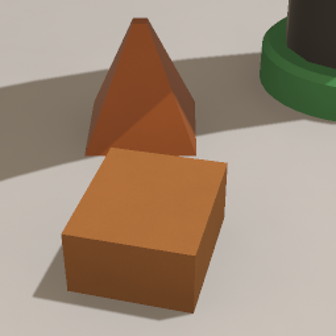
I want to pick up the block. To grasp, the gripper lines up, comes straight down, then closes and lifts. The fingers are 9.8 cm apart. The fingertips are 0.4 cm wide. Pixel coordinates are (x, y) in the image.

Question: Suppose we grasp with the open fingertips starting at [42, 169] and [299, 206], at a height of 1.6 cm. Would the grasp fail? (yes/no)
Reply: no
